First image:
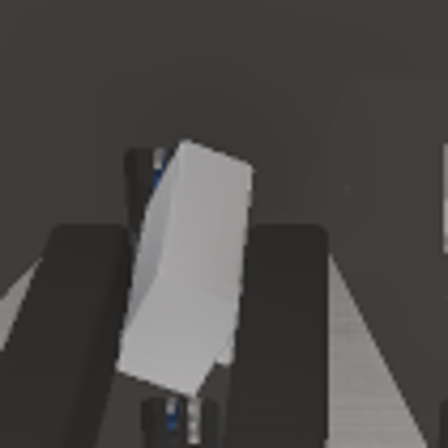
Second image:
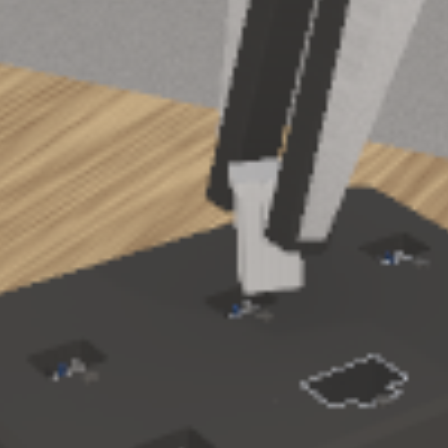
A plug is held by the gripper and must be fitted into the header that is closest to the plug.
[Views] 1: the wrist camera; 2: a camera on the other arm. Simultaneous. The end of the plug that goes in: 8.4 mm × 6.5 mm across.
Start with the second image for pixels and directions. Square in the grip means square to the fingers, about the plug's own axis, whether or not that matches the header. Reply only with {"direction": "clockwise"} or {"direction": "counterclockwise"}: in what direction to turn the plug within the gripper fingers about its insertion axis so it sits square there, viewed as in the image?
{"direction": "counterclockwise"}
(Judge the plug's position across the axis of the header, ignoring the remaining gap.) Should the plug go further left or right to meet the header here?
left
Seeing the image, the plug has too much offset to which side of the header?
The right
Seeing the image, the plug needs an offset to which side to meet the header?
The left
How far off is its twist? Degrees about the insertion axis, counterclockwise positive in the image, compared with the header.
-25
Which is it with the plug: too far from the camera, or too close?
Too close to the camera, 1 mm.
